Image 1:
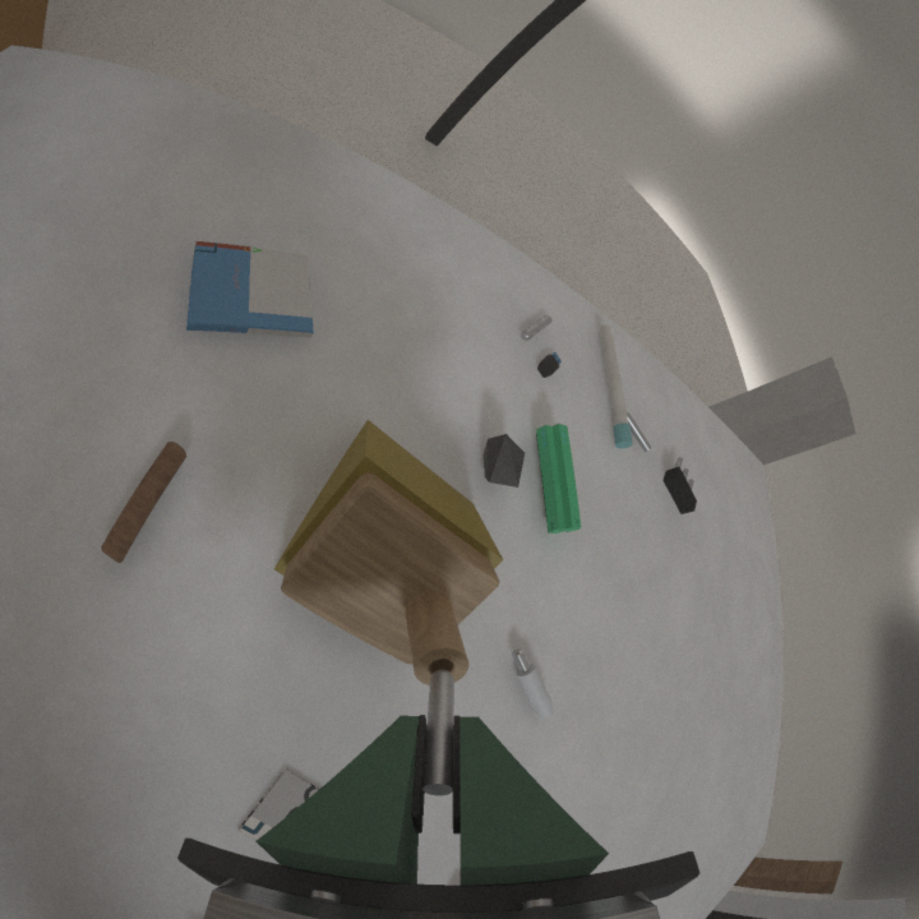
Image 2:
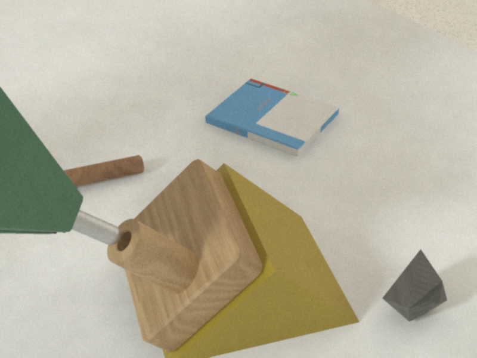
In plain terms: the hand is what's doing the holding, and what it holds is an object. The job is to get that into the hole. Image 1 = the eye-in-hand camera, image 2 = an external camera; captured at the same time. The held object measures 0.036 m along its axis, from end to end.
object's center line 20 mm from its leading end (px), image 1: (440,732)
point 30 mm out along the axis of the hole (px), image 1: (462,757)
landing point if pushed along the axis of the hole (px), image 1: (441,668)
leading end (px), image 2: (119,238)
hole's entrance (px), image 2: (123,240)
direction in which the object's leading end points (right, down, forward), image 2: [0.78, 0.41, 0.47]
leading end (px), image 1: (442,672)
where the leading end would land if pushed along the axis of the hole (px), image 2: (123,240)

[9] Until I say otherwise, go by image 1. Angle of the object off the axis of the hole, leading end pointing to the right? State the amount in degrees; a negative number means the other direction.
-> +11

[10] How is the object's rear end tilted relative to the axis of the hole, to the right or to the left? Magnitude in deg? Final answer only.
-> 11 degrees left
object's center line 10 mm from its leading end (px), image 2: (91,226)
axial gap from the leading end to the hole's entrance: 1.6 mm
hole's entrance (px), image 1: (441,668)
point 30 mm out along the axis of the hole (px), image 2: (46,199)
